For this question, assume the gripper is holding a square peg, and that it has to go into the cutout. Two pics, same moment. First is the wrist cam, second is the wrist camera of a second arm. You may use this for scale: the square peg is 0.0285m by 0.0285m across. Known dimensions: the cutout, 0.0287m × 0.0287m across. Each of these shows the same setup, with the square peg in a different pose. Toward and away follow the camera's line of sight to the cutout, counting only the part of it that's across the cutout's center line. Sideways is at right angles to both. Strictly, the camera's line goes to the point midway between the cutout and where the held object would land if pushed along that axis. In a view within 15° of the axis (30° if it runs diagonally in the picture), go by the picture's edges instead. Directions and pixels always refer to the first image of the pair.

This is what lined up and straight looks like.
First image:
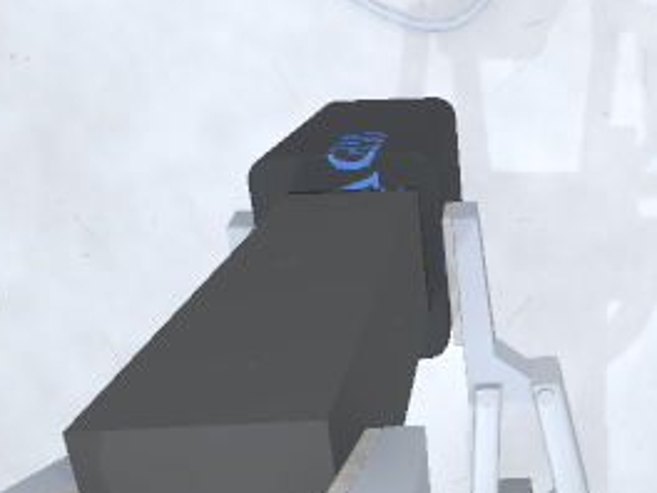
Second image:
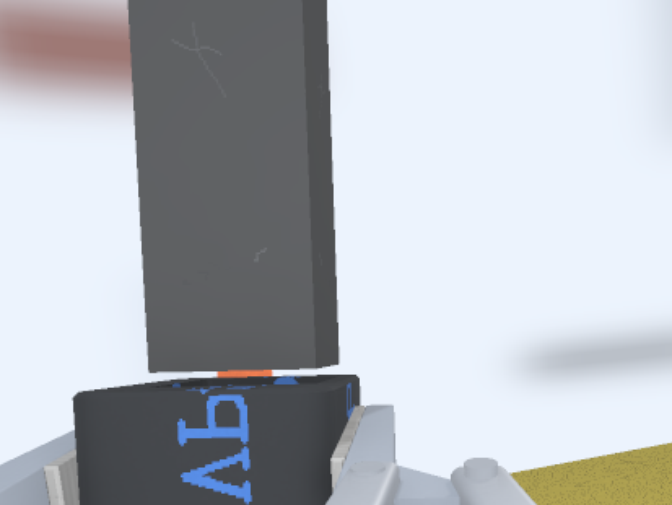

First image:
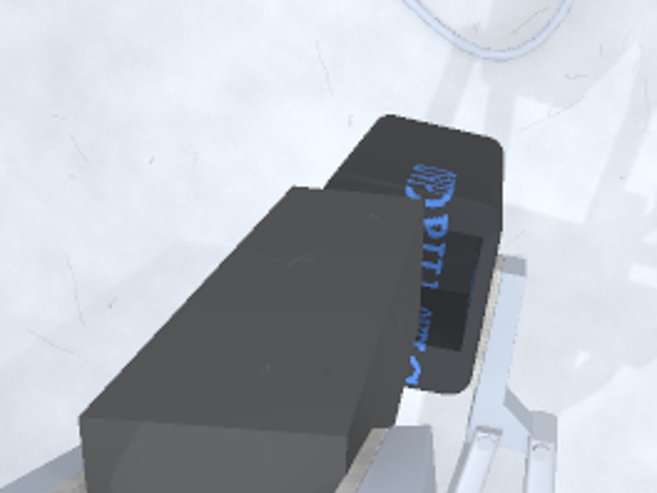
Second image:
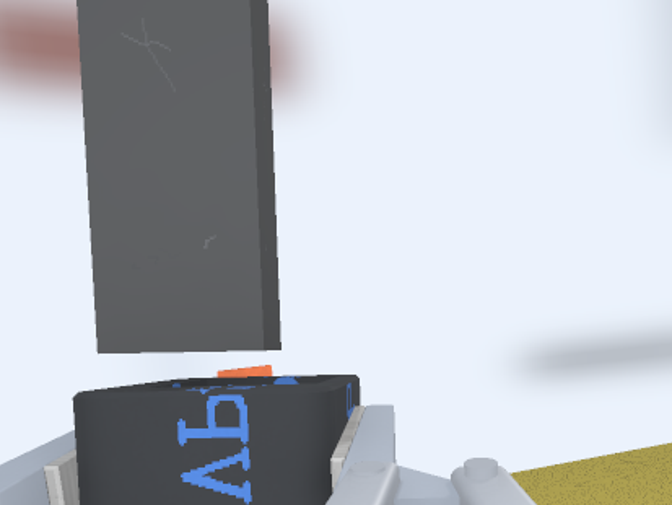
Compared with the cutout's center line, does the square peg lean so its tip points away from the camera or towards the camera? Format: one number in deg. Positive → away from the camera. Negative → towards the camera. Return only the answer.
0
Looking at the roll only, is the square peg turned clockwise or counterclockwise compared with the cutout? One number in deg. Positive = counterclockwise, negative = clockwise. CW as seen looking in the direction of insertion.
7
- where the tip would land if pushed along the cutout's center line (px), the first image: (361, 248)
